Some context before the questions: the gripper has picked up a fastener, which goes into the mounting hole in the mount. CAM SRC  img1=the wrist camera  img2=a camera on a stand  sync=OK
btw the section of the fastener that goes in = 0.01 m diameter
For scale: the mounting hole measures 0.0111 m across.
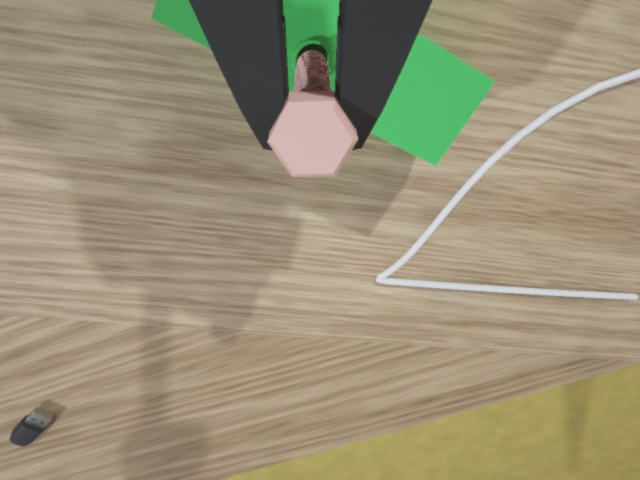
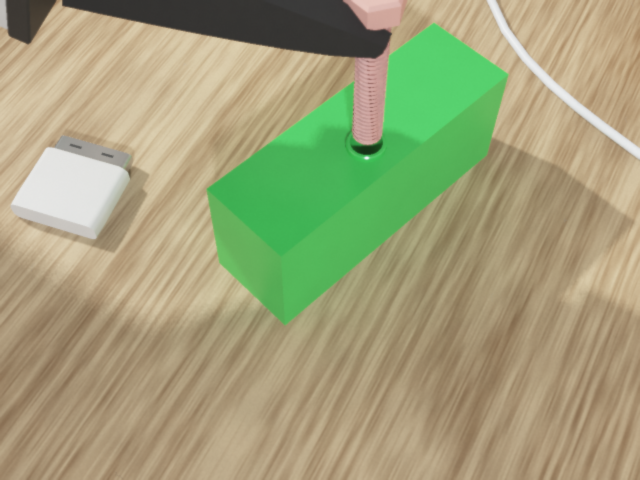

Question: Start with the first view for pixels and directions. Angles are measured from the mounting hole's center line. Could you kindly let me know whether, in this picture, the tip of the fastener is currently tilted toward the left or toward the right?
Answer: The tip is tilted toward the right.

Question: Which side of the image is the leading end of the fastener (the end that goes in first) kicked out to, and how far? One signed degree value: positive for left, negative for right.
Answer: -4°

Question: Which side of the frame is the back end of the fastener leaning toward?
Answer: Left

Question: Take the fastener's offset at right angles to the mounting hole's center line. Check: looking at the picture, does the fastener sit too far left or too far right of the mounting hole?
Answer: Too far left

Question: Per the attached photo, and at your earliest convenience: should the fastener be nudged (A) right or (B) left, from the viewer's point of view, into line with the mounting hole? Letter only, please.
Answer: A

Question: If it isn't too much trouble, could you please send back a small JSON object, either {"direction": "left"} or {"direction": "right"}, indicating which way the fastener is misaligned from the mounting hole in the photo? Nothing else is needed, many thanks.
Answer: {"direction": "left"}
